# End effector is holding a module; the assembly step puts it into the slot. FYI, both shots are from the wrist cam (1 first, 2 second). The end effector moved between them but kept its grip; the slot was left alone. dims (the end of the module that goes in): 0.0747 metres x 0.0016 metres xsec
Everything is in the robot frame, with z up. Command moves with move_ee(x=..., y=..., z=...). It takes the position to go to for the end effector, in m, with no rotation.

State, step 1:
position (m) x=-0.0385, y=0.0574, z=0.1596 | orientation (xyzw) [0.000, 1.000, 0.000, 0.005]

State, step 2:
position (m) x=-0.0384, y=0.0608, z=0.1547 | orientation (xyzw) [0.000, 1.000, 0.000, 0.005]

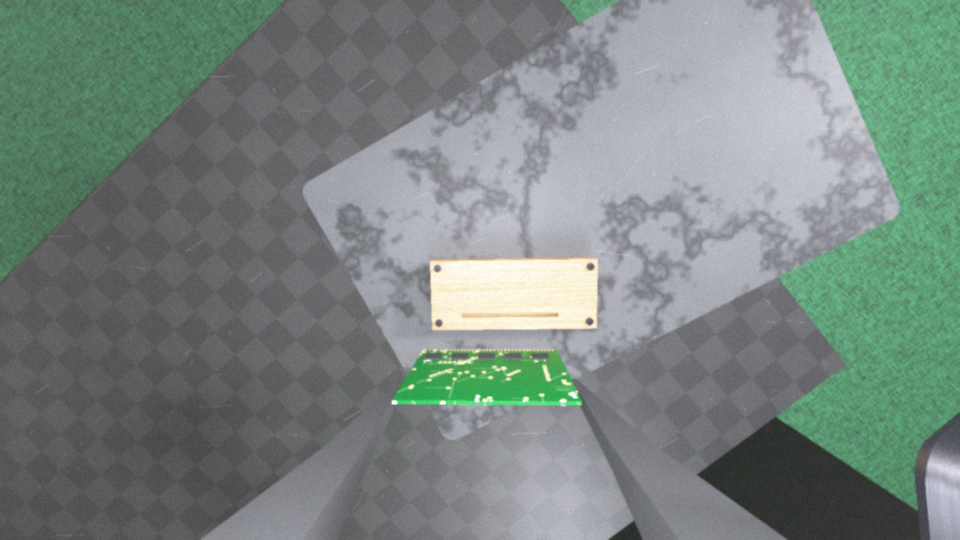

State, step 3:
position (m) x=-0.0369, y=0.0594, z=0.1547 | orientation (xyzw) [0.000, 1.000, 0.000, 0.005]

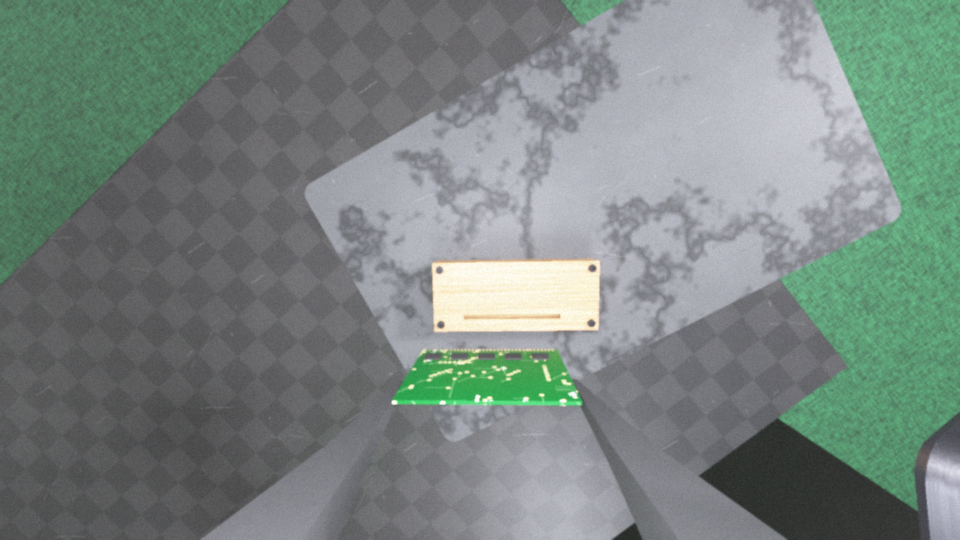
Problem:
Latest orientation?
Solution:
[0.000, 1.000, 0.000, 0.005]
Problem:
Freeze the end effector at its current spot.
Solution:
move_ee(x=-0.0369, y=0.0594, z=0.1547)
